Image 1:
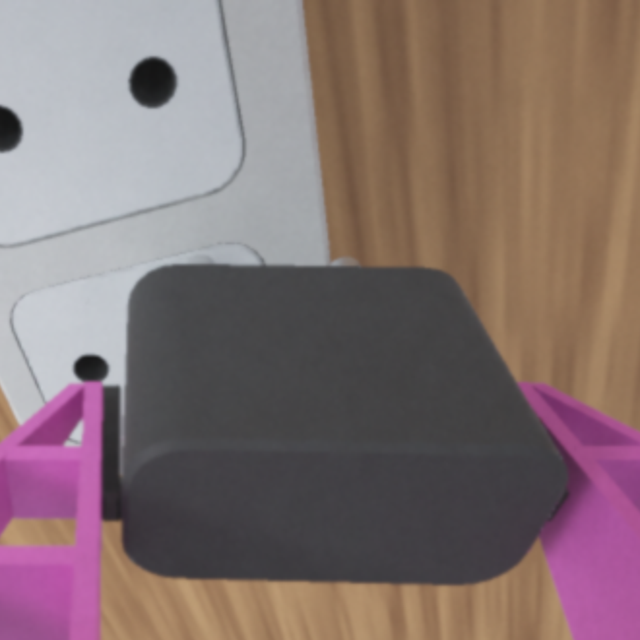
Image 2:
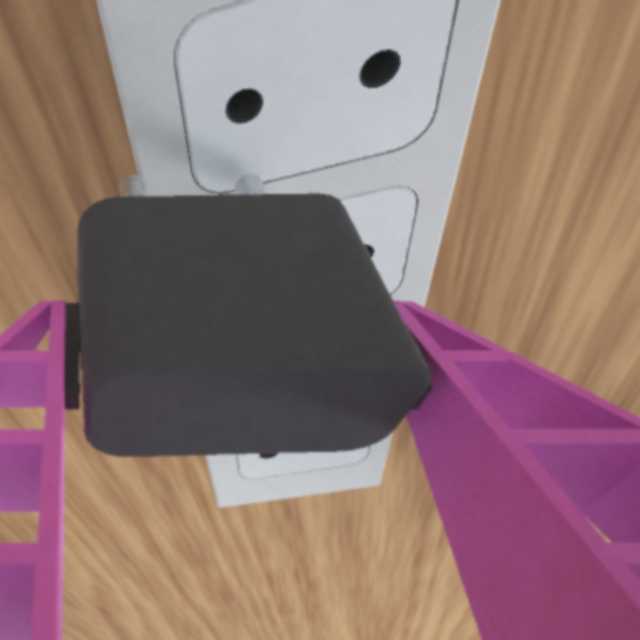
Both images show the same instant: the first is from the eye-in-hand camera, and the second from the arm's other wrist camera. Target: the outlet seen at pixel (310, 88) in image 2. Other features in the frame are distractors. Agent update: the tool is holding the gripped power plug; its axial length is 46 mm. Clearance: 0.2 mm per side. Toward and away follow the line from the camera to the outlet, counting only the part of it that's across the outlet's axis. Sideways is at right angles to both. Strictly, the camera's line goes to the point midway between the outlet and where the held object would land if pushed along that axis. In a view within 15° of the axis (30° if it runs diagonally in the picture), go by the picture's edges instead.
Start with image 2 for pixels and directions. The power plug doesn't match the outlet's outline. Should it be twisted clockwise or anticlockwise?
anticlockwise
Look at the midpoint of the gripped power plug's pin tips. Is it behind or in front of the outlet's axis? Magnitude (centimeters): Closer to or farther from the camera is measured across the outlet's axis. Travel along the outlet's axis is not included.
behind, 0.56 cm
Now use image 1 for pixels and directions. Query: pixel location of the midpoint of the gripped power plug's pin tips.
[271, 268]
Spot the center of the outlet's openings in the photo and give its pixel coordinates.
[151, 355]
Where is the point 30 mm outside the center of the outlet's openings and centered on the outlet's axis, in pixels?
[155, 498]
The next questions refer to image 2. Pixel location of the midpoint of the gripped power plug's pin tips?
[190, 184]
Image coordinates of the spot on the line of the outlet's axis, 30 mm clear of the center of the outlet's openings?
[381, 218]
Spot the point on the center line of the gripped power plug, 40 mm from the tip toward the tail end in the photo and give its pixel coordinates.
[239, 377]
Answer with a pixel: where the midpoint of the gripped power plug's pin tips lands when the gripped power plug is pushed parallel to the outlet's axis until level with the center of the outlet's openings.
[188, 179]
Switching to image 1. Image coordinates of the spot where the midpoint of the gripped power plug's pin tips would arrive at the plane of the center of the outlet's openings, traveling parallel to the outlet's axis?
[270, 263]
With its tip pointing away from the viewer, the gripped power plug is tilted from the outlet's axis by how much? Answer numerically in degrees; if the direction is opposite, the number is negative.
-1
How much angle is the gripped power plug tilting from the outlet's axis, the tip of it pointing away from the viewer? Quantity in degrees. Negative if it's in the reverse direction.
-1
